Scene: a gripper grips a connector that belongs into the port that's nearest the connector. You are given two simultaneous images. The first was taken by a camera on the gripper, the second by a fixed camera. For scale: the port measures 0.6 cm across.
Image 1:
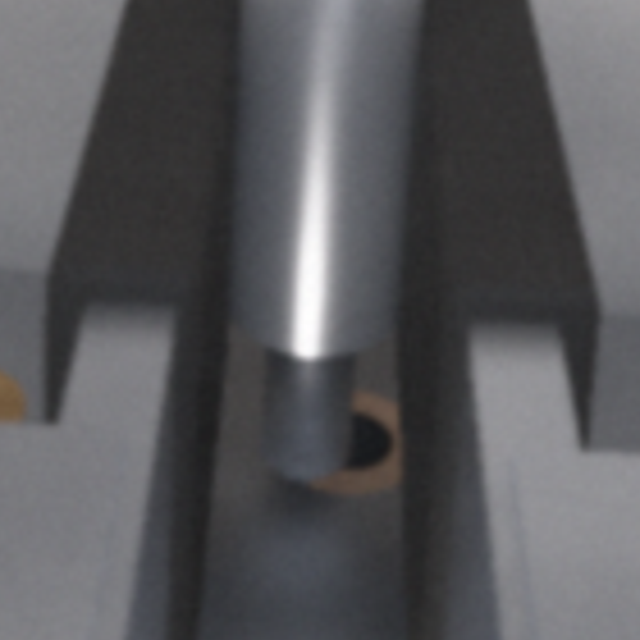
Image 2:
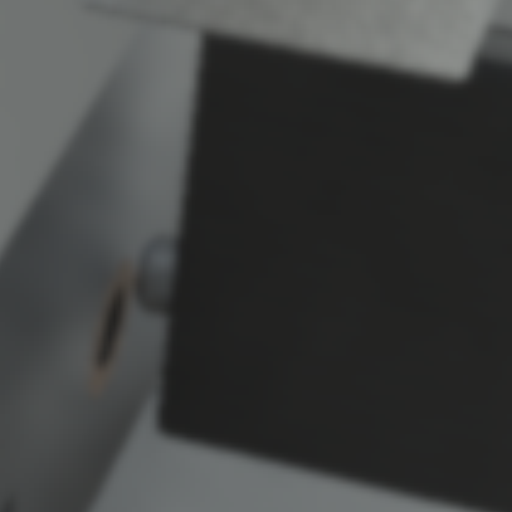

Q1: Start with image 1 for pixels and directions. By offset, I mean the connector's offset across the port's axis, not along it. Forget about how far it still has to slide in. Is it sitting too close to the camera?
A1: Yes
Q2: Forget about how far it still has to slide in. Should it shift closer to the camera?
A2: No
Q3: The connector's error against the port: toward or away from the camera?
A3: Toward
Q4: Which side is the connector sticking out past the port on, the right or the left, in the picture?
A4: left
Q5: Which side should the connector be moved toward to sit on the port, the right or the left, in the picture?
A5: right
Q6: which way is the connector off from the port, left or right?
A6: left
